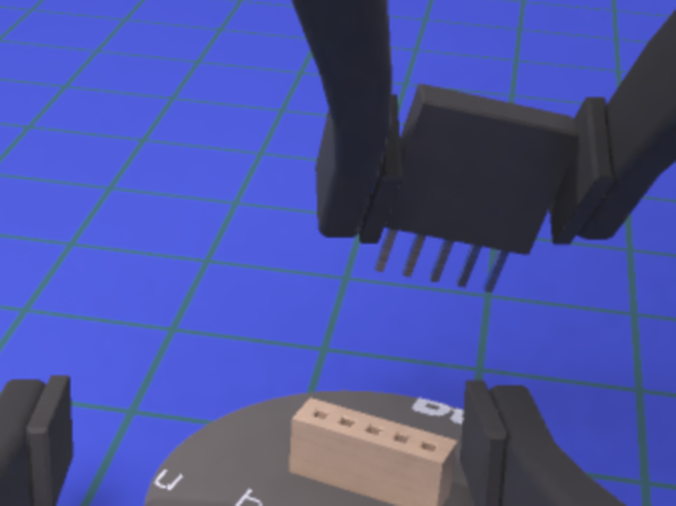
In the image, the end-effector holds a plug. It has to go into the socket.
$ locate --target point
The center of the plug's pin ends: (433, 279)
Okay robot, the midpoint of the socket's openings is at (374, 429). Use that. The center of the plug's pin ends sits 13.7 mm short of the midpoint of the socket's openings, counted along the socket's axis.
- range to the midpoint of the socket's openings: 16.4 cm

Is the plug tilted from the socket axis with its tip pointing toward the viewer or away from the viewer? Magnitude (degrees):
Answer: away, 5°

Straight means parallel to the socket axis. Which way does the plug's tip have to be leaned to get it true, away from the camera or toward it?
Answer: Toward

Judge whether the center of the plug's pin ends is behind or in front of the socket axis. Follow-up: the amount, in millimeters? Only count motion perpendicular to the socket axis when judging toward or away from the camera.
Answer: behind, 13.5 mm

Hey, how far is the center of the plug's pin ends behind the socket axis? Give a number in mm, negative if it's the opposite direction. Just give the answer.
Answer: +13.5

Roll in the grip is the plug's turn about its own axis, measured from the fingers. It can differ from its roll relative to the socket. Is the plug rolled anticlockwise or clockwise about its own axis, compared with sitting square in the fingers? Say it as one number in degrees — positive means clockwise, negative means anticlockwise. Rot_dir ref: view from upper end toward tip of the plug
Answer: +2
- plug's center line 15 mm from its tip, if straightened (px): (447, 164)
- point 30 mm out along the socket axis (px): (397, 198)
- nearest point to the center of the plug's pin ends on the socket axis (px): (384, 330)

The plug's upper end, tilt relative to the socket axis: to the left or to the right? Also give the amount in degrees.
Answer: right, 12°

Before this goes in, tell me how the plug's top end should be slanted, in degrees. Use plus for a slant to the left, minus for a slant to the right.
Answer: +12°
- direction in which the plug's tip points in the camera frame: [-0.25, 0.74, 0.63]
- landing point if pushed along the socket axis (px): (422, 375)
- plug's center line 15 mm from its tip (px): (474, 174)

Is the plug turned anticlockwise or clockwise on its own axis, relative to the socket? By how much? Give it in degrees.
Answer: anticlockwise, 29°

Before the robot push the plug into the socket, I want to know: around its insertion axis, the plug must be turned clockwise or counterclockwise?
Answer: Clockwise
